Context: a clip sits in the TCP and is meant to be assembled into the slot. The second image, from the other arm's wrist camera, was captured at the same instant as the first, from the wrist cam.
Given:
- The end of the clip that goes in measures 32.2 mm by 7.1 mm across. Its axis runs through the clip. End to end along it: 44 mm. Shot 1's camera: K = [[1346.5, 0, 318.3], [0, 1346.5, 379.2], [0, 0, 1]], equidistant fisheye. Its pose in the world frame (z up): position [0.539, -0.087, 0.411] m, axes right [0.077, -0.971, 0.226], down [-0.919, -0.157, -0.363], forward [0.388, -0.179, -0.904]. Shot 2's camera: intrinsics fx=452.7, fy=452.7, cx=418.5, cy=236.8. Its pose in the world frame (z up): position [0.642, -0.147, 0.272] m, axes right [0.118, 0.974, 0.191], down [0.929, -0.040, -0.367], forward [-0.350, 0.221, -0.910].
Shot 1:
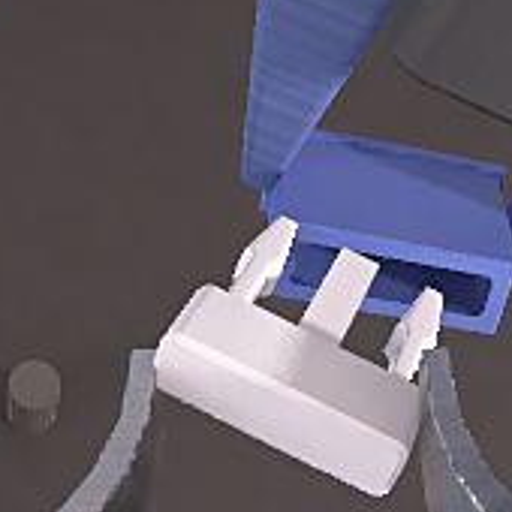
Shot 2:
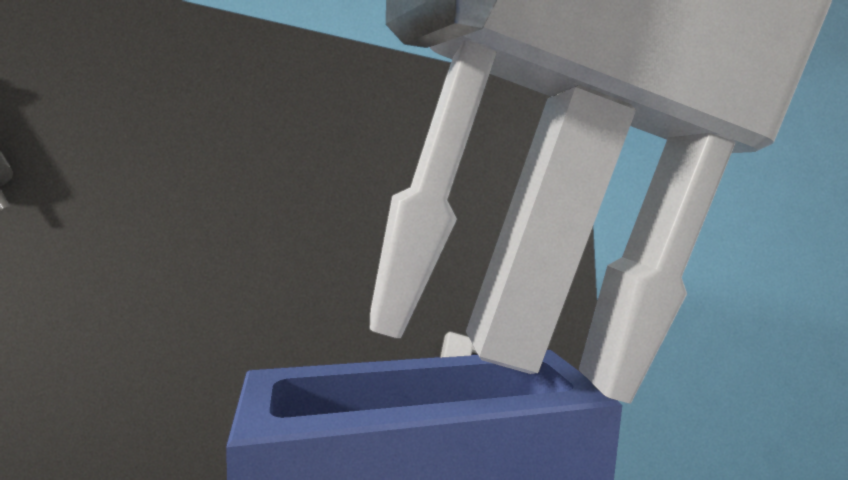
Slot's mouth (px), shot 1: [391, 280]
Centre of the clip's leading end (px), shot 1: [353, 272]
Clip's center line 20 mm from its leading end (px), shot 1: [321, 331]
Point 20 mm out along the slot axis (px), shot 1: [397, 350]
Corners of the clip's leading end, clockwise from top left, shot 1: [280, 214], [444, 295], [426, 329], [265, 249]
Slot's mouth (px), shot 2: [427, 384]
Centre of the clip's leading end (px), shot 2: [498, 355]
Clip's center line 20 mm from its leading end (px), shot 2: [561, 179]
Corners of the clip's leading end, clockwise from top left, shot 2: [370, 308], [600, 374], [633, 404], [370, 330]
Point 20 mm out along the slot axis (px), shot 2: [434, 207]
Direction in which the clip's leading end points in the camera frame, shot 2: [-0.31, 0.94, 0.11]
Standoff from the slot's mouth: 4.2 mm
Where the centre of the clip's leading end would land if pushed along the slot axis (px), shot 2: [495, 391]
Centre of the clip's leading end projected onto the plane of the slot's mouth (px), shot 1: [353, 258]

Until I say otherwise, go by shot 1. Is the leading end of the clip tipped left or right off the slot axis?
Right

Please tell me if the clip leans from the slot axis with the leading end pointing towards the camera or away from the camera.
Away

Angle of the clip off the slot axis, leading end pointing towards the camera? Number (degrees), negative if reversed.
-7

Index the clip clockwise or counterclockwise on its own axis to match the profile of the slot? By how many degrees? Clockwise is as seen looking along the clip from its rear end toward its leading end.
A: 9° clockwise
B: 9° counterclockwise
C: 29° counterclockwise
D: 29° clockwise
B

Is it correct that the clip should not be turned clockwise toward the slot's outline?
Yes

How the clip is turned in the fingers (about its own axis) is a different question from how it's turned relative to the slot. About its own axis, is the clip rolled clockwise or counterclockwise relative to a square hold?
Clockwise

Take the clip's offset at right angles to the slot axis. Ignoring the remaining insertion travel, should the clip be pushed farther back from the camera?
Yes.

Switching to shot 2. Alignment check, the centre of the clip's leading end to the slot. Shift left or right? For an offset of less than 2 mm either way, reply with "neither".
Left
